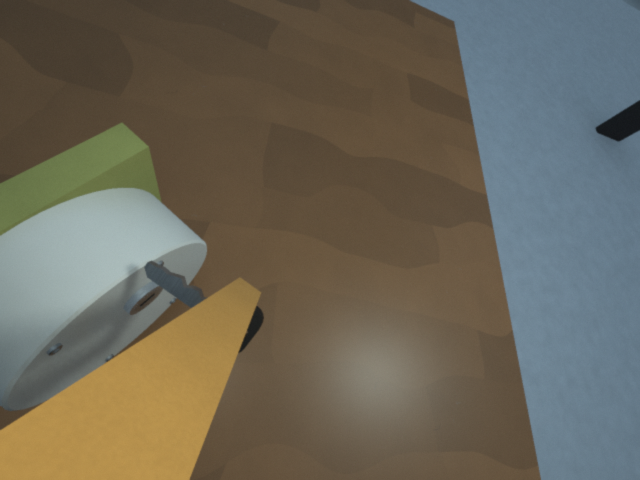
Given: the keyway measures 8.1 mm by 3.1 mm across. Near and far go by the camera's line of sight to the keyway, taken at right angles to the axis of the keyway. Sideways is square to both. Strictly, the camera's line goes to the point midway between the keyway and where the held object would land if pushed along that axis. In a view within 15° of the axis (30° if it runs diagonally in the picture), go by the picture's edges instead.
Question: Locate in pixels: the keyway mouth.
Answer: (147, 299)
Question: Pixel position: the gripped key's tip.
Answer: (147, 263)
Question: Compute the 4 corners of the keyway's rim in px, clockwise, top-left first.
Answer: (139, 305), (154, 293), (154, 294), (140, 306)
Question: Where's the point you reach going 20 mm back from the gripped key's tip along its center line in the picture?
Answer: (192, 294)
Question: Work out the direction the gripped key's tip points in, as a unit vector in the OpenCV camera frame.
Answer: [-0.80, -0.60, -0.08]
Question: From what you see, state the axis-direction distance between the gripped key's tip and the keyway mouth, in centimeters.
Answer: 0.04
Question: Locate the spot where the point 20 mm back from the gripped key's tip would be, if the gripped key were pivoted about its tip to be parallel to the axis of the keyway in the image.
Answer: (187, 299)
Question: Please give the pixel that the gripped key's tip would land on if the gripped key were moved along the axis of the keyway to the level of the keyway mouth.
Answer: (147, 262)
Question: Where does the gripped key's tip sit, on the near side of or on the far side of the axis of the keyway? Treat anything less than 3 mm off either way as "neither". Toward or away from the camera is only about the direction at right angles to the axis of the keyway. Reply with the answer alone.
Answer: Near side
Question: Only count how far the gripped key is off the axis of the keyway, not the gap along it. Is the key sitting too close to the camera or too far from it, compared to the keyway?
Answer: Too close
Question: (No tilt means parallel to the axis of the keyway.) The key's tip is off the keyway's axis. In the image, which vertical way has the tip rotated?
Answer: Down
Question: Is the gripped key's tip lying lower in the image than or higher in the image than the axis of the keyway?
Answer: Higher
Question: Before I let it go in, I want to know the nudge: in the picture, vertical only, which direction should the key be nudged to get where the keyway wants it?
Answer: Down
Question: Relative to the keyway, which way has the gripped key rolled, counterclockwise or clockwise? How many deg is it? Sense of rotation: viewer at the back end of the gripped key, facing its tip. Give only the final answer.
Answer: 38.4° counterclockwise
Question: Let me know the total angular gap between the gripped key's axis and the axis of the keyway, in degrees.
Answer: 7.2
